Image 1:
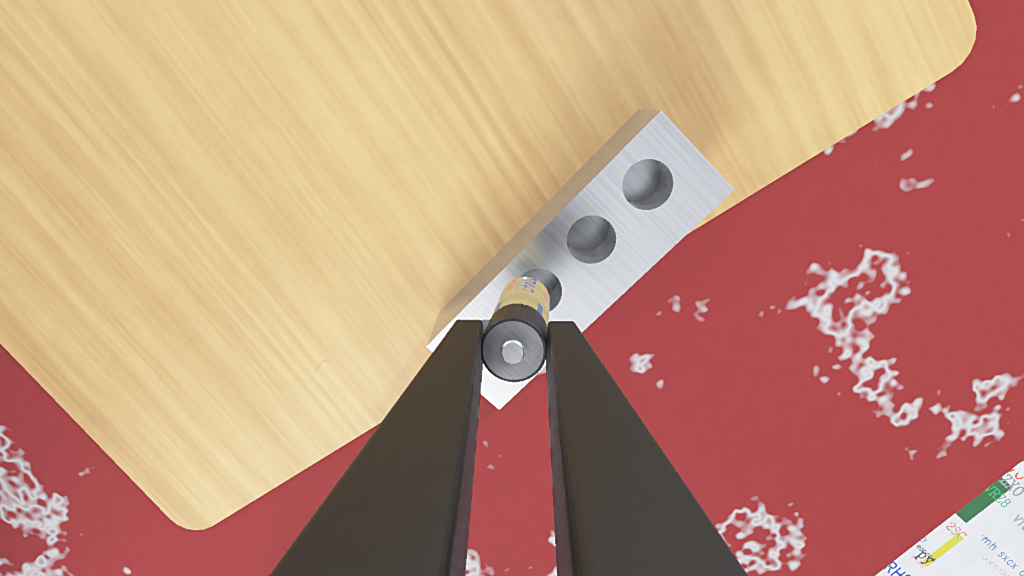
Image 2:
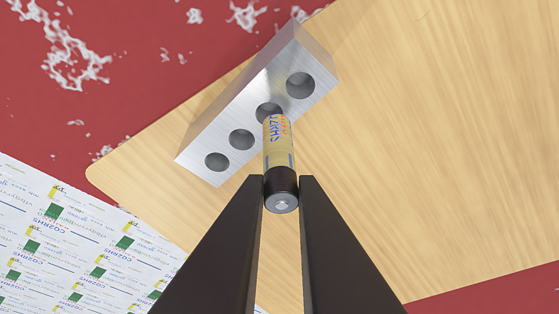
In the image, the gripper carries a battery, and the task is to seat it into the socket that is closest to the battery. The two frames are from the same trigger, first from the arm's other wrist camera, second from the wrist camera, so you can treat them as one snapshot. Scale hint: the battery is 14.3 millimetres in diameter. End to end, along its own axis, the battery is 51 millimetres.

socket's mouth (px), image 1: (538, 291)
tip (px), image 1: (525, 300)
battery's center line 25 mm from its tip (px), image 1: (520, 321)
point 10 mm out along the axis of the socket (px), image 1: (539, 302)
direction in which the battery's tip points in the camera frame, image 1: [0.07, -0.19, 0.98]
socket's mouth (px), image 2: (269, 114)
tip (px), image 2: (276, 124)
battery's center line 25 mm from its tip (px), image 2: (278, 159)
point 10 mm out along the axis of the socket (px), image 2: (268, 124)
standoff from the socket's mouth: 0.96 cm
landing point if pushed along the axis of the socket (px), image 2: (277, 115)
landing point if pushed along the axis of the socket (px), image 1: (524, 290)
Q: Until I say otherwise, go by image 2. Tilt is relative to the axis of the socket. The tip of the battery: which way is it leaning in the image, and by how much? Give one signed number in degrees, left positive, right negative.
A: 4°
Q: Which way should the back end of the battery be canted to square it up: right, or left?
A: It should be canted left.
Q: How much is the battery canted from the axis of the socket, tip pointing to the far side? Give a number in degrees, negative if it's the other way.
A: -6
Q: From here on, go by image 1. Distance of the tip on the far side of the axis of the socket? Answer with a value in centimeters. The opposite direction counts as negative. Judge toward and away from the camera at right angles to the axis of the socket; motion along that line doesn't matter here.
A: -0.06
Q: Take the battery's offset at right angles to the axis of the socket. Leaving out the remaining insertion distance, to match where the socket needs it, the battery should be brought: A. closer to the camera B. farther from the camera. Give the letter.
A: B
